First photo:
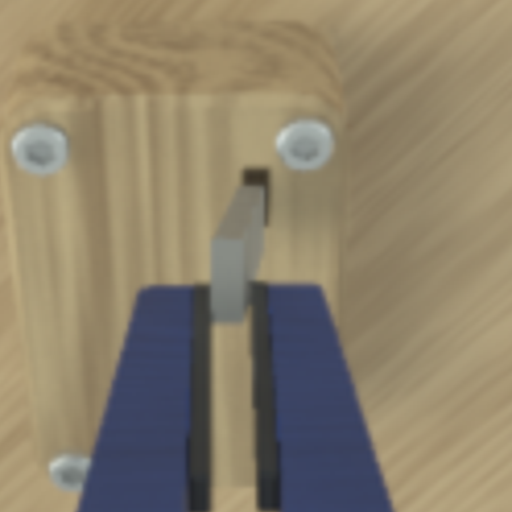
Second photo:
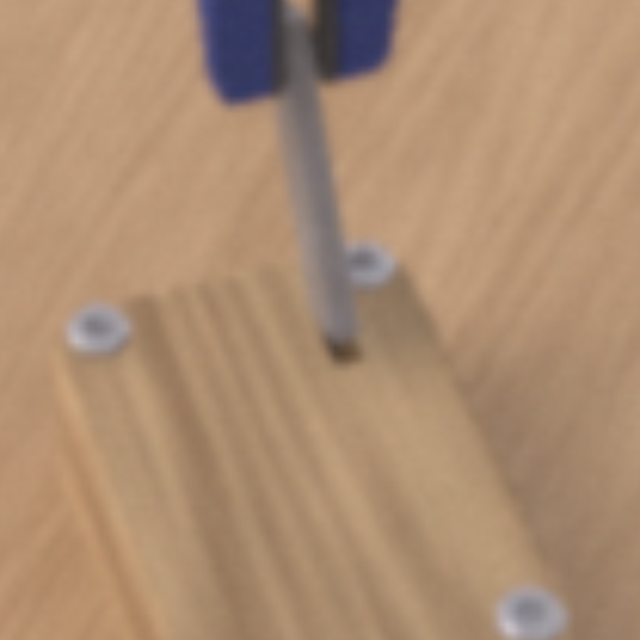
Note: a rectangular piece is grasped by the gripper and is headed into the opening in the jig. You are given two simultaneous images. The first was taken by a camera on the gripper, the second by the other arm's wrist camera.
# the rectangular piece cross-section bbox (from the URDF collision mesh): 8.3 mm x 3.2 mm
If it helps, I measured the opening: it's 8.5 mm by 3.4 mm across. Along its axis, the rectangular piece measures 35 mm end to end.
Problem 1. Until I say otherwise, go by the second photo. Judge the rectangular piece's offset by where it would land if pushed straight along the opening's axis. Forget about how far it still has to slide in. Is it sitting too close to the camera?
Yes
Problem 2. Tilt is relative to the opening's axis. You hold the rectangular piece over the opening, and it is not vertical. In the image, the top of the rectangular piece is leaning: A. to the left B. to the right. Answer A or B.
A
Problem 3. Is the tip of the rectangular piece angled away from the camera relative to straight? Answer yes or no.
no
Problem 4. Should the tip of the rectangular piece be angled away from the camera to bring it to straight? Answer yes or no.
yes
